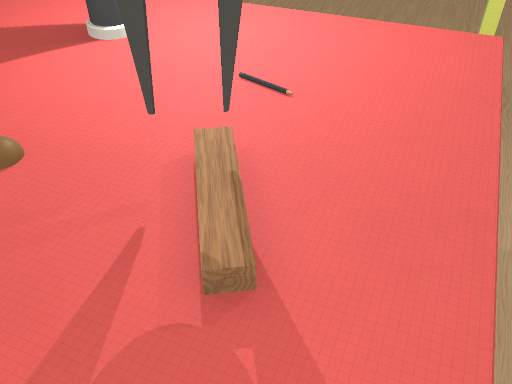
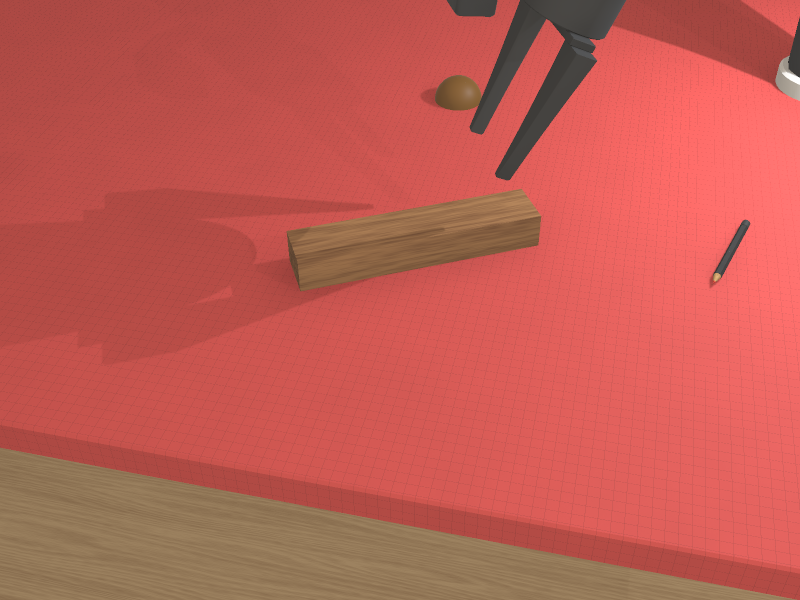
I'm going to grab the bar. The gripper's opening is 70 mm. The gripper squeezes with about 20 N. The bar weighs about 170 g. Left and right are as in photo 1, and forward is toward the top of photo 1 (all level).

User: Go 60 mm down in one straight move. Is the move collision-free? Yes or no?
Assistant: No
